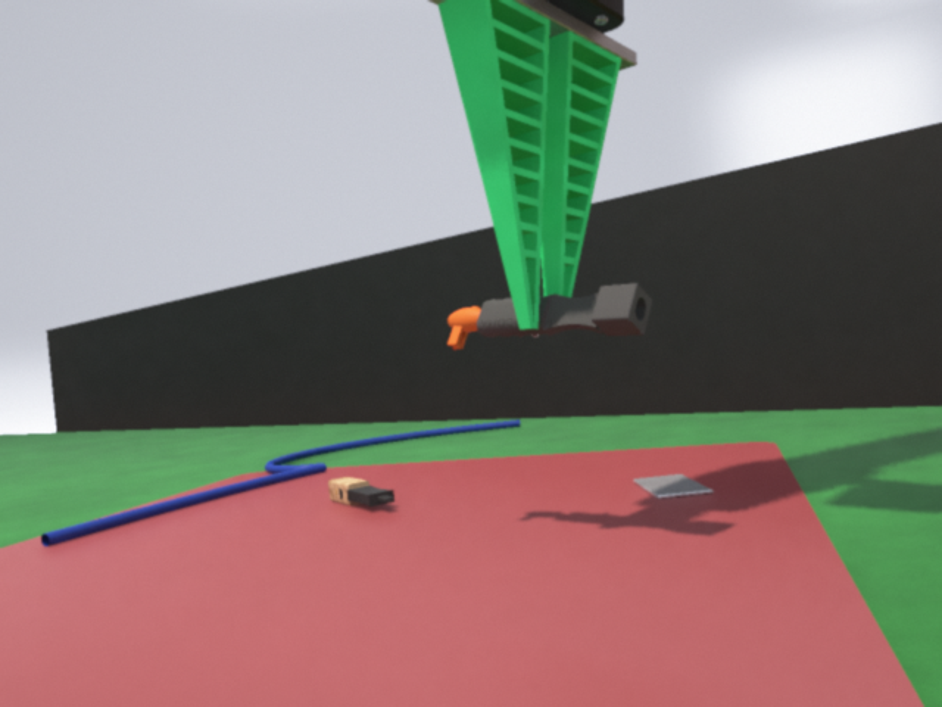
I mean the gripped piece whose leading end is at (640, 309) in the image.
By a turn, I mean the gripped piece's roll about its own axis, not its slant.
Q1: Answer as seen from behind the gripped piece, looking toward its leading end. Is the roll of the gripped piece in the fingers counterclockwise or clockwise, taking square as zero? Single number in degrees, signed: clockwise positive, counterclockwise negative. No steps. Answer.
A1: -27
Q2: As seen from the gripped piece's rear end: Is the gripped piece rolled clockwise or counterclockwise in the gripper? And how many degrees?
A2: 27 degrees counterclockwise
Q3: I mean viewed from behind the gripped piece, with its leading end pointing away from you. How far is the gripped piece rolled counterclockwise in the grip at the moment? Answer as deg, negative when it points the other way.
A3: 27
